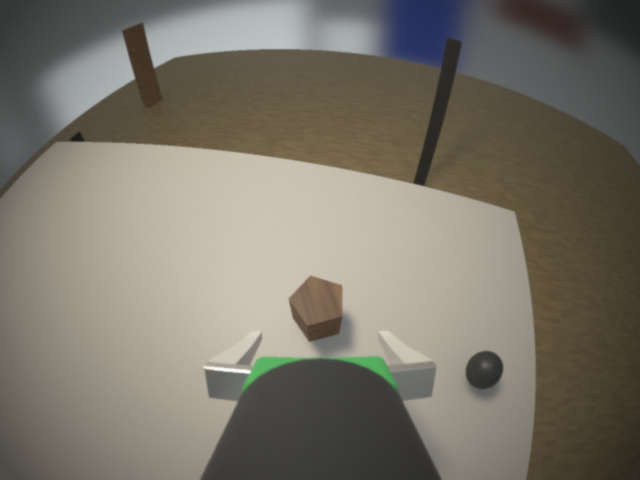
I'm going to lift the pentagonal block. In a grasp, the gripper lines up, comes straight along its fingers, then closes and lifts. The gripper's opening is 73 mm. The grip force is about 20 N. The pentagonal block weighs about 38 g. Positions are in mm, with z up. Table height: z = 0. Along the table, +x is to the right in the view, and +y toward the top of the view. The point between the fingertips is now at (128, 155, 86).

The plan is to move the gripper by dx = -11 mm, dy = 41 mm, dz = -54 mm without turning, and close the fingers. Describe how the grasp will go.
It's held firmly, and lifts cleanly.
